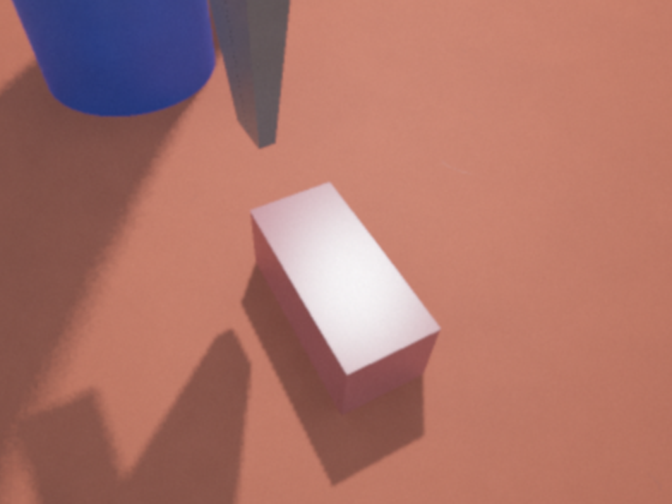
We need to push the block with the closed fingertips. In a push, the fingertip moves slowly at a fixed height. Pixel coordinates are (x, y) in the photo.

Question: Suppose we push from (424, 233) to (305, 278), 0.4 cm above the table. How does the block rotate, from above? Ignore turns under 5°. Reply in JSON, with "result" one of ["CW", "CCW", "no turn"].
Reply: {"result": "CCW"}
